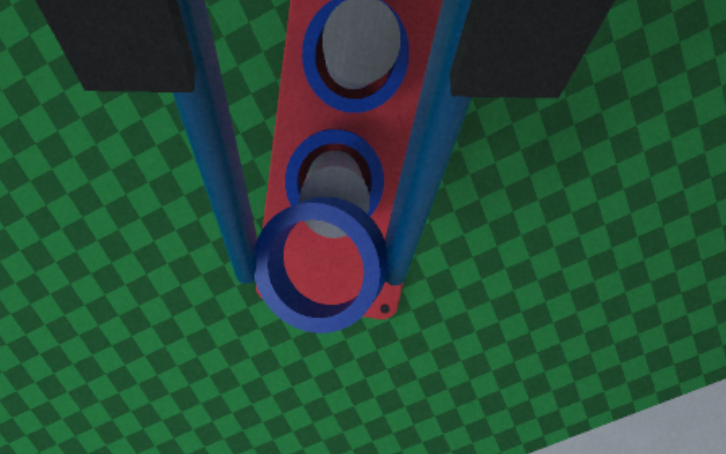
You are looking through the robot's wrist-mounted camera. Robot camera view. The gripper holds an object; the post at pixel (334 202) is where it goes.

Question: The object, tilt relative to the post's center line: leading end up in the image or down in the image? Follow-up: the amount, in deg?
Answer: down, 1°
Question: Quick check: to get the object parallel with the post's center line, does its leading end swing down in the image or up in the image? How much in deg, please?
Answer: up, 1°
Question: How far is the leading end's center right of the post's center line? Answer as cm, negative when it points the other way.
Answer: -0.2
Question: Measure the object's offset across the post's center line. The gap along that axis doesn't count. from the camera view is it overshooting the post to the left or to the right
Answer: to the left
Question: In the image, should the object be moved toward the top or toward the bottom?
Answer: Top
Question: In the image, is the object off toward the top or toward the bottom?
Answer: Bottom
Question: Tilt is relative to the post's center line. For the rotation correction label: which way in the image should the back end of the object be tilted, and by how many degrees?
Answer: Right, 15°
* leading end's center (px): [327, 259]
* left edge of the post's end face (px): [299, 202]
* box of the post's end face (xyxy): [299, 166, 369, 237]
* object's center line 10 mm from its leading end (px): [317, 267]
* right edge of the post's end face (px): [369, 202]
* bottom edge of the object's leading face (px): [327, 318]
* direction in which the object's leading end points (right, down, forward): [0.28, -0.35, 0.89]
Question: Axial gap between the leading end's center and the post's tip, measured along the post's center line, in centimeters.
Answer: Hard to tell from nearly end-on: roughly 0 to 1.9 cm. A side view would settle it.
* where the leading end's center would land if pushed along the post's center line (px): [327, 255]
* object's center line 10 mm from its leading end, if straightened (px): [327, 268]
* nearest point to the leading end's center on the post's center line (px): [334, 205]
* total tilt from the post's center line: 15°
